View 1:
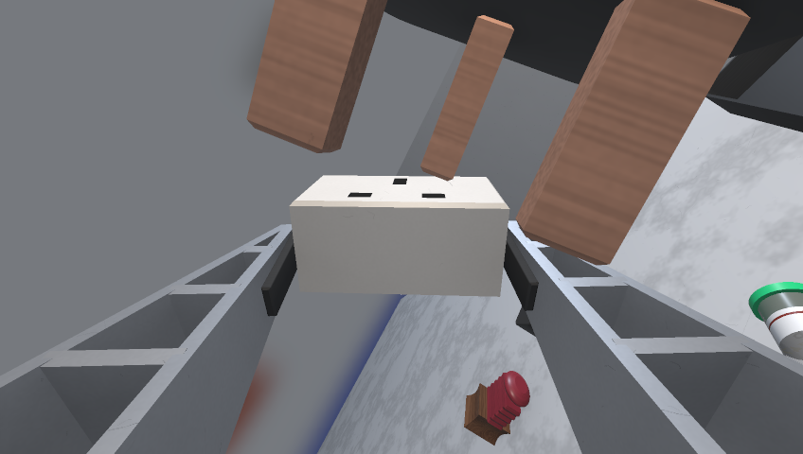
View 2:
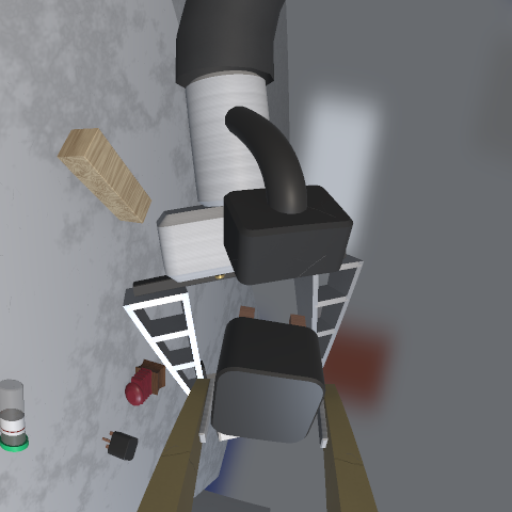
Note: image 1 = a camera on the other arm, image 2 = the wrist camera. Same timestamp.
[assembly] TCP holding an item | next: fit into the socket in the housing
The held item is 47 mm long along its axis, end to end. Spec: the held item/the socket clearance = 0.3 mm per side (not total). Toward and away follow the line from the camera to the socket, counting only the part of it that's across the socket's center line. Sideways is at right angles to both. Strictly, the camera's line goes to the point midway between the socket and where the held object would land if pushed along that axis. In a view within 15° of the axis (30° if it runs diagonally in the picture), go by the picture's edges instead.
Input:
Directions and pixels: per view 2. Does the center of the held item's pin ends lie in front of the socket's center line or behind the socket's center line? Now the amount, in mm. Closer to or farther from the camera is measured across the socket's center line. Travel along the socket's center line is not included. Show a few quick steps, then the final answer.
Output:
View 2: tip at (268, 331), socket at (267, 414)
View 1: tip at (432, 179), socket at (398, 186)
Let g be the gap along the axis, d the offset away from view 2's camera, and s the offset to the right in view 2
s ≈ 21.3 mm
In view 2 it looks -33.4 mm out along the axis: 0.74 g + 0.67 d - 0.04 s = -33.4
In view 1 it looks 0.7 mm out along the axis: 0.96 g + 0.25 d - 0.09 s = 0.7
Solving: g = 21.6 mm, d = -72.4 mm
So: 72.4 mm in front
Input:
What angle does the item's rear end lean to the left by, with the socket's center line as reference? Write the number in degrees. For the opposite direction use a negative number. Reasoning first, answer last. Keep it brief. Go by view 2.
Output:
Tip at (268, 331)
30 mm back along its center line: (266, 377)
If it were straight, that would be at (293, 369)
The difference has a component of 27.8 px to the left
At about 2.61 px/mm, that's 27.8 / 2.61 = 10.7 mm
Its rear end leans asin(10.7 / 30) = 21° that way, so its tip points to the right
So: 21
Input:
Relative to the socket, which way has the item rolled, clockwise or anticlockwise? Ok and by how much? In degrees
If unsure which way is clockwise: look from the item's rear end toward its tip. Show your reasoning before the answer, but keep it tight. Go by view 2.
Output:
Across its tip, its midline runs from (237, 326) to (298, 336)
Matched to the socket, that would run from (237, 329) to (299, 332)
So it's rolled about 8° clockwise
So: 8° clockwise
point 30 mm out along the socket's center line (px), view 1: (397, 88)
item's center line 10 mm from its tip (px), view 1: (469, 84)
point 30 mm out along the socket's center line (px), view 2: (284, 449)
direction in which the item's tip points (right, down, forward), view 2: [0.05, -0.56, 0.82]
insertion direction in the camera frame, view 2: [-0.30, -0.46, 0.84]
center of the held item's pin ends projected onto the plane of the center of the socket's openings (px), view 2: (254, 310)
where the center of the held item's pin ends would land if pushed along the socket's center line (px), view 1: (427, 342)
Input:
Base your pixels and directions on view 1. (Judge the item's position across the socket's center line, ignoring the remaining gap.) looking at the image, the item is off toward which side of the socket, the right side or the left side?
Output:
the right side
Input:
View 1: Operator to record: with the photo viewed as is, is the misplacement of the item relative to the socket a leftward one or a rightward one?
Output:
Rightward
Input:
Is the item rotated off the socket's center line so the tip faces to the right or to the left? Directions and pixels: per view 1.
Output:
left
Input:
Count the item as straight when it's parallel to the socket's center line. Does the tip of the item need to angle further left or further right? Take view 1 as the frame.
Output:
Further right
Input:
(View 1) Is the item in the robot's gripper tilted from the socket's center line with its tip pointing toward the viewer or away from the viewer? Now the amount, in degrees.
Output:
5° toward
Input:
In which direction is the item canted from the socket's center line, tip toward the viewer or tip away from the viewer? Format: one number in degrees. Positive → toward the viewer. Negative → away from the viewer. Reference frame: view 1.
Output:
5
